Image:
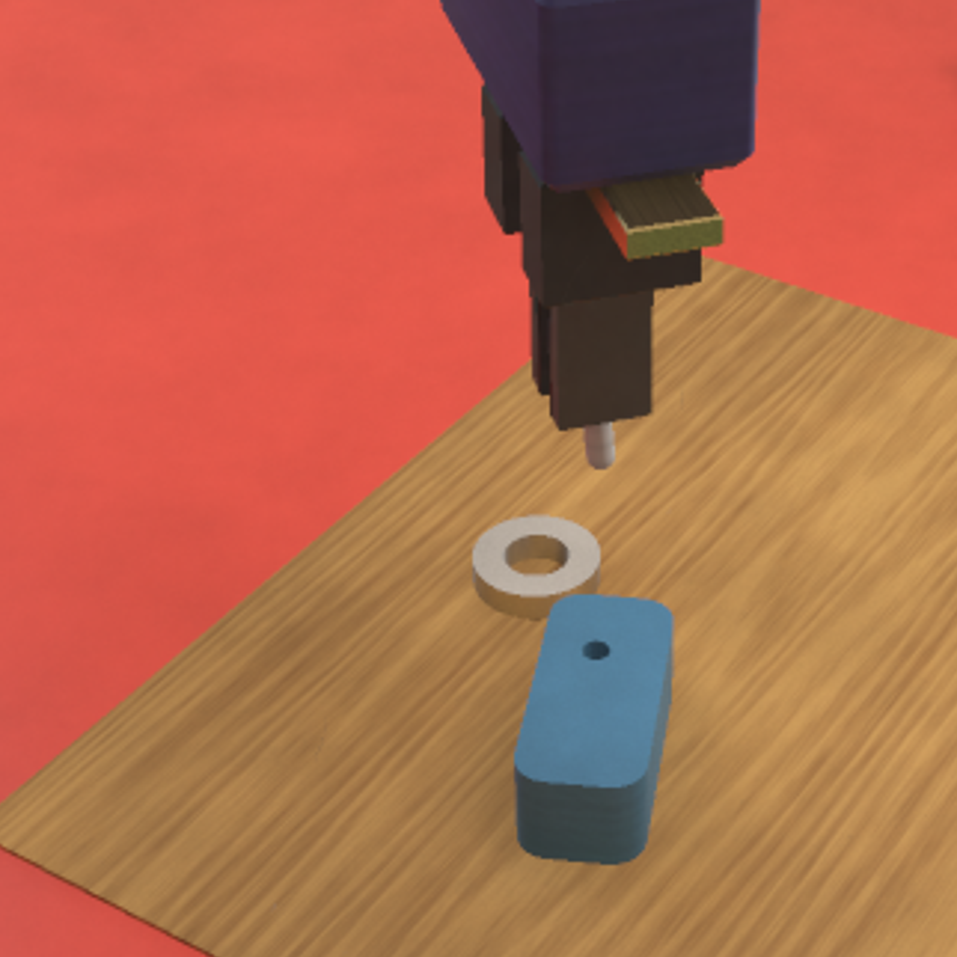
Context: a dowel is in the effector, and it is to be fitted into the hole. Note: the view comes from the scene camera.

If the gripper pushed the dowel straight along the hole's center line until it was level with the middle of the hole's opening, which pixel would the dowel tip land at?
(602, 648)
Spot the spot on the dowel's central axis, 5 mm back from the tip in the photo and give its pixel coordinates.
(599, 447)
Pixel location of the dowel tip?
(602, 467)
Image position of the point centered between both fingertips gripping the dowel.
(591, 399)
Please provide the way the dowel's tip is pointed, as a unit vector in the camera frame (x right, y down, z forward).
[0.06, 0.86, 0.50]
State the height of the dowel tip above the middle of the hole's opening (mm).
49.5 mm
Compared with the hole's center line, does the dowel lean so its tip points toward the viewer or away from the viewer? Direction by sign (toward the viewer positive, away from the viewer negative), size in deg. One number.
5.3
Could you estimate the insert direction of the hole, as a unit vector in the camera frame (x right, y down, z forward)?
[-0.03, 0.82, 0.58]
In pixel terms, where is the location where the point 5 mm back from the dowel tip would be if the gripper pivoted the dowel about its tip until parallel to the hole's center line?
(601, 448)
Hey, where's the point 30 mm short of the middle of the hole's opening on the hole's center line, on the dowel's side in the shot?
(595, 543)
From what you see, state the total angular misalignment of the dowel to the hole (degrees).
7.2 degrees
